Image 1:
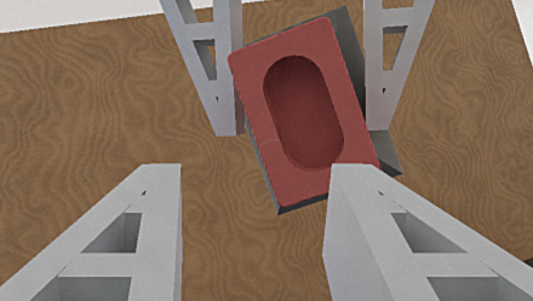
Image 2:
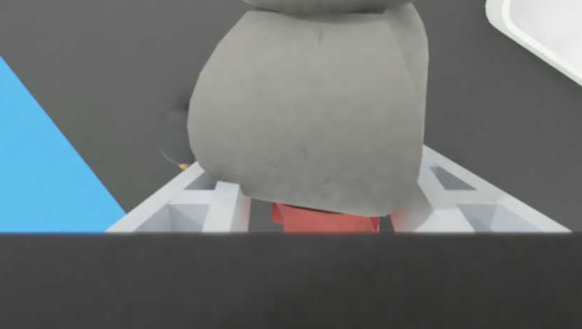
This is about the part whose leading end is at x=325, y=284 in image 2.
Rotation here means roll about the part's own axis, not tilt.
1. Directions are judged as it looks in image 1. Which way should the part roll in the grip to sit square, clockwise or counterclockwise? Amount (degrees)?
18° clockwise

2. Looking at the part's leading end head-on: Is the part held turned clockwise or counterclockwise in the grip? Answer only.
counterclockwise

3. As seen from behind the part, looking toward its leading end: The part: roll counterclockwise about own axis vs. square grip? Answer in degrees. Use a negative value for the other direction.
-18

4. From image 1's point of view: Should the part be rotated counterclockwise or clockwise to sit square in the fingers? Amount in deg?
18° clockwise
